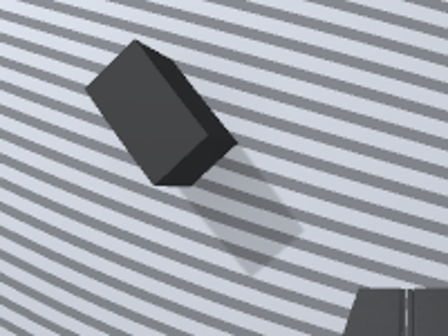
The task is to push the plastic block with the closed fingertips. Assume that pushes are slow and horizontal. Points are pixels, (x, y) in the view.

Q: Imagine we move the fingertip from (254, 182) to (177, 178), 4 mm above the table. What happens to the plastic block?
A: It slides, and turns clockwise by about 30° (seen from above).

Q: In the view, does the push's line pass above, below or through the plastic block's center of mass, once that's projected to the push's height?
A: Below it

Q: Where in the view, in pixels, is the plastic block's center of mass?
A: (162, 116)

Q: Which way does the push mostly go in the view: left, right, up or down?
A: left
